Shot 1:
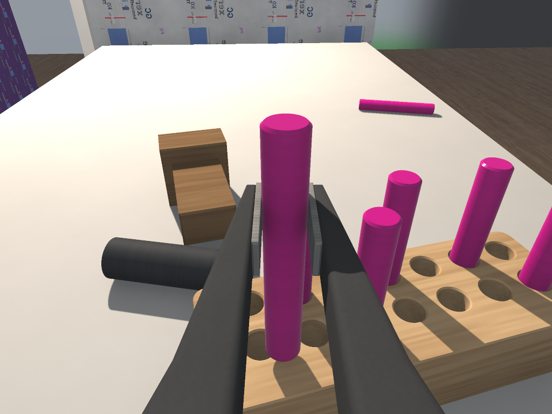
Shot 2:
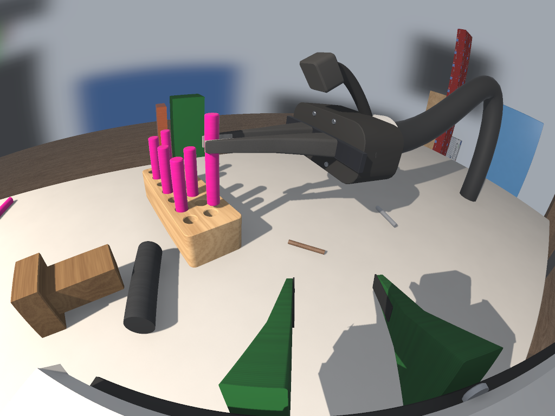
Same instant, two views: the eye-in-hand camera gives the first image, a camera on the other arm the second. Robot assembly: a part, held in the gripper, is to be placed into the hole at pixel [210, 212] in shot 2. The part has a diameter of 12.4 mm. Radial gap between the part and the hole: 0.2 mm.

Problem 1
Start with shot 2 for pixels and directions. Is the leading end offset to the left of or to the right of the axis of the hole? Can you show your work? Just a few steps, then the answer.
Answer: Leading end at (213, 203), hole at (210, 212)
Gap along the axis ≈ 4.3 mm
Pushed straight in, it lands at (213, 206)
Its miss has a component of 3.2 px to the right
Scale that way ≈ 1.05 px/mm
Offset = 3.2 / 1.05 = 3.0 mm
Final answer: right
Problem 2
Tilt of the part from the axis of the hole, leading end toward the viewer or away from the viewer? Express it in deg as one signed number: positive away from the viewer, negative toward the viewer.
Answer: 0
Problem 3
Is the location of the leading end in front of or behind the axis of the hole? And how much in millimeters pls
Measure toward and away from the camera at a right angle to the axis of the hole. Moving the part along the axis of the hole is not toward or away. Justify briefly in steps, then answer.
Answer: Shot 2: leading end at (213, 203), hole at (210, 212)
Shot 1: leading end at (282, 347), hole at (260, 344)
Let g be the gap along the axis, d the offset away from shot 2's camera, and s the offset to the right in shot 2
s ≈ 3.1 mm
In shot 2 it looks 8.5 mm out along the axis: 0.84 g + 0.55 d = 8.5
In shot 1 it looks 7.9 mm across the axis (right is positive): 0.97 d - 0.24 s = 7.9
Solving: g = 4.3 mm, d = 8.9 mm
Final answer: behind, 8.9 mm
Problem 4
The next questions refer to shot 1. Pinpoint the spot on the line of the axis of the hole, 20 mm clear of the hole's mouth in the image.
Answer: (259, 307)
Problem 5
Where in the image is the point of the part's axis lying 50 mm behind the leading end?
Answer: (284, 236)
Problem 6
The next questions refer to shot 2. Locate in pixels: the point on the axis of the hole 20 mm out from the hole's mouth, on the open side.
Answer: (209, 193)
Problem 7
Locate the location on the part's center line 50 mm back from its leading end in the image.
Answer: (211, 153)
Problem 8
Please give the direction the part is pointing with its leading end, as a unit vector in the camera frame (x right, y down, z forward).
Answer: [-0.09, 0.84, 0.53]
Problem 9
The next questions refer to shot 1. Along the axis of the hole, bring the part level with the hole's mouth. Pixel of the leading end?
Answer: (282, 355)
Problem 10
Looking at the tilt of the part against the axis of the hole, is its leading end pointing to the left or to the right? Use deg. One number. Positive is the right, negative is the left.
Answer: 0
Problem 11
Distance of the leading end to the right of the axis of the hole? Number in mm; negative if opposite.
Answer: 8.1
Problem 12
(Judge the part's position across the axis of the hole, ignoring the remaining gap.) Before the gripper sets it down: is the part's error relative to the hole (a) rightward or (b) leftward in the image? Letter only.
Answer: a
